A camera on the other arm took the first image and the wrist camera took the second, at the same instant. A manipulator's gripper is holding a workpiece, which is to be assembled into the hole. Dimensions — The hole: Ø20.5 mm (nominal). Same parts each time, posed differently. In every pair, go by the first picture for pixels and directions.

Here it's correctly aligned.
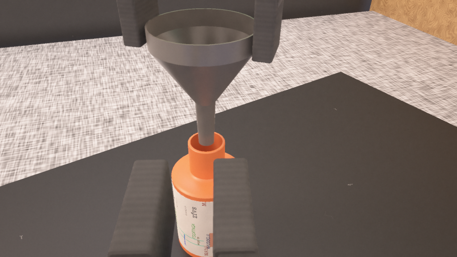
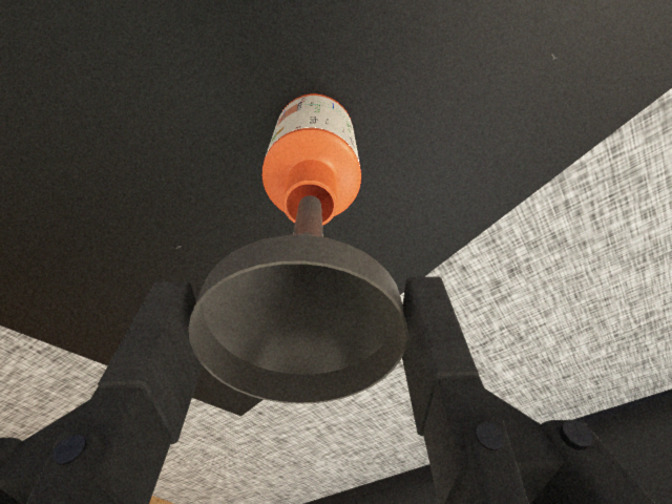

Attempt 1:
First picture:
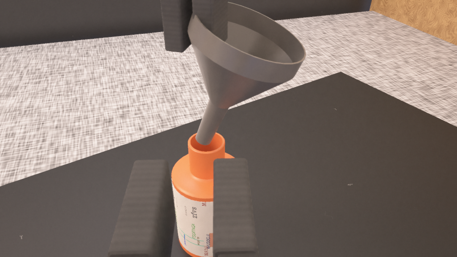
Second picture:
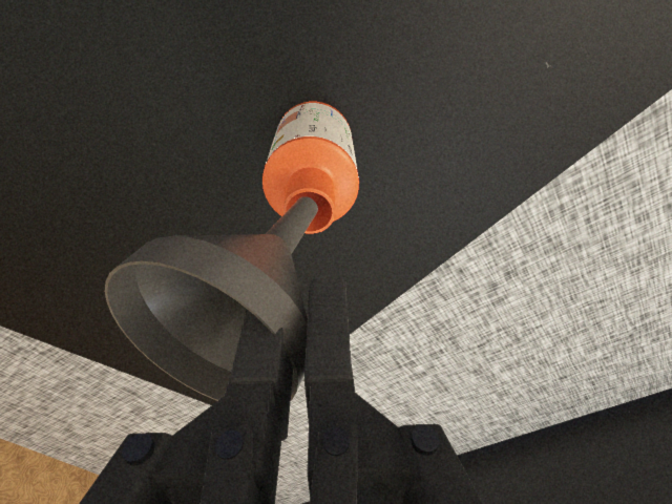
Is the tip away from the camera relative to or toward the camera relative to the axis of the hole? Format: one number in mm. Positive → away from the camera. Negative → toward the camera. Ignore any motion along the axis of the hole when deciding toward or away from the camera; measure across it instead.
-6
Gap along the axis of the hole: 6 mm

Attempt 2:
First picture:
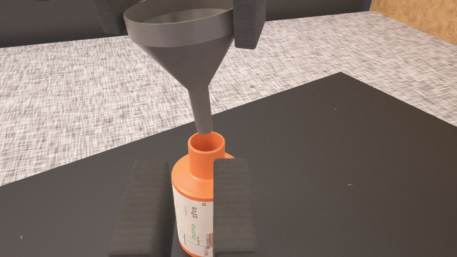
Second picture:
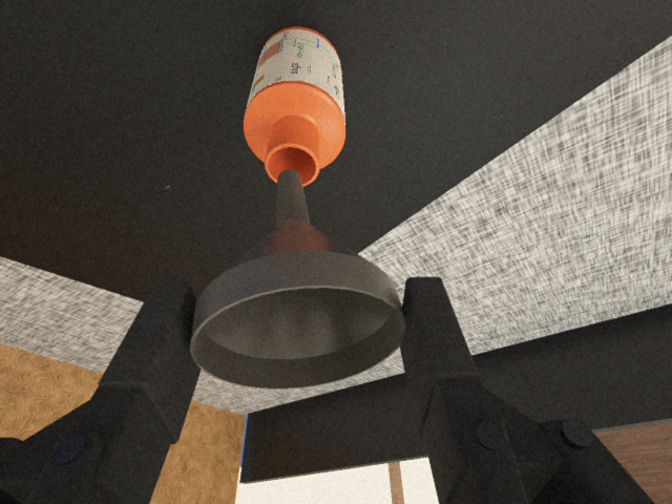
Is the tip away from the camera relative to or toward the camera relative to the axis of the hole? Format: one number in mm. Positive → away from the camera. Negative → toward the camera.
-3
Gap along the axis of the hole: 11 mm

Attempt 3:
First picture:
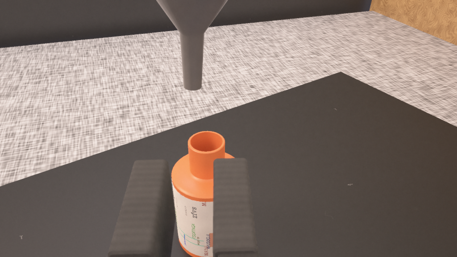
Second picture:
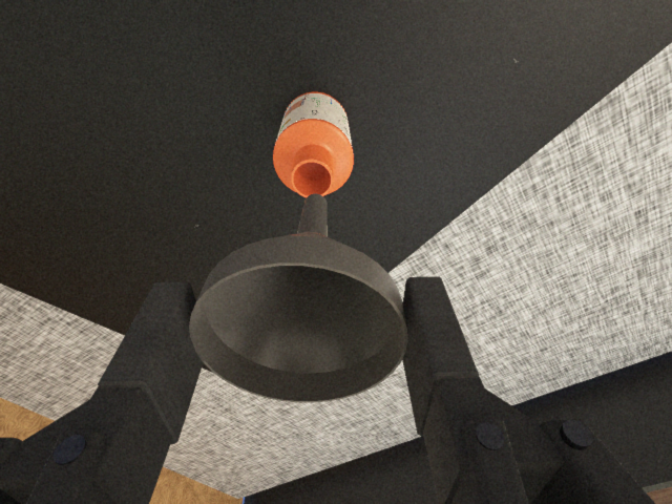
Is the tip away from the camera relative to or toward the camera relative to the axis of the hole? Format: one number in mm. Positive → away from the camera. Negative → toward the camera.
-8
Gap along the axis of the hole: 44 mm

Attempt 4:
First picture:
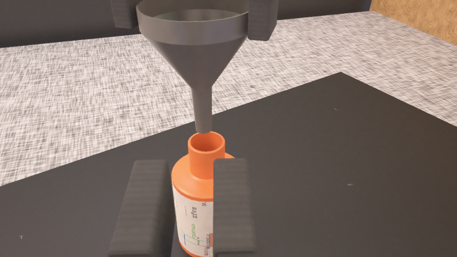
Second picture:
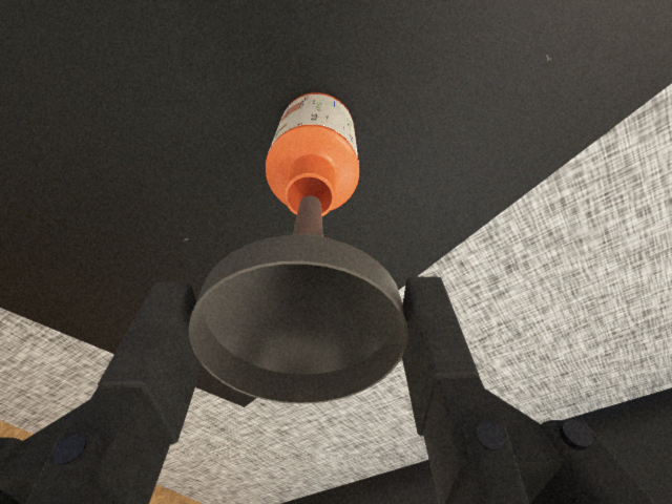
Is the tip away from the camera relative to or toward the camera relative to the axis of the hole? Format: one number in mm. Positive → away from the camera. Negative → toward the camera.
-1
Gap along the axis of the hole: 10 mm
